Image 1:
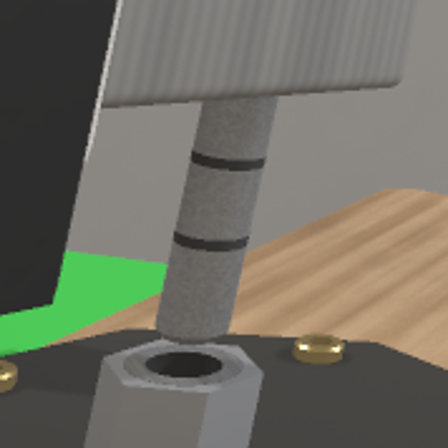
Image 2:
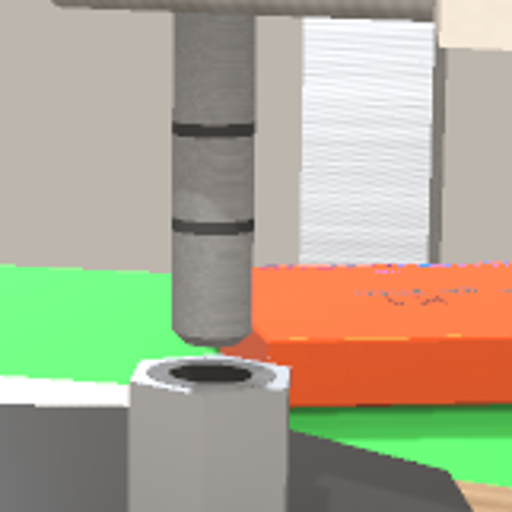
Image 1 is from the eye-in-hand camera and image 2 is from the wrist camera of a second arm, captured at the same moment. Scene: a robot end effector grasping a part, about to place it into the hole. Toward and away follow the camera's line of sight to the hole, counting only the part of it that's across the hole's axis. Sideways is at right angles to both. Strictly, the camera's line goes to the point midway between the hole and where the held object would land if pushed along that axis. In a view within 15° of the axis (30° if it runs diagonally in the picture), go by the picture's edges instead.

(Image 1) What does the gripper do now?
It's lined up and straight, so push it straight in.
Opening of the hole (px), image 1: x=184, y=364
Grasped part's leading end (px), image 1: x=190, y=336
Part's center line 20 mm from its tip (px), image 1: x=235, y=125
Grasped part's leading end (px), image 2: x=211, y=341
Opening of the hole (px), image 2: x=211, y=374
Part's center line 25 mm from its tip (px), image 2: x=214, y=24
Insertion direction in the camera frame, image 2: [0.01, 0.99, 0.14]
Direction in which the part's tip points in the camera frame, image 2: [0.01, 0.99, 0.13]
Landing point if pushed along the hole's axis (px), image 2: x=211, y=374
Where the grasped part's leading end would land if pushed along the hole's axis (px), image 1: x=184, y=364
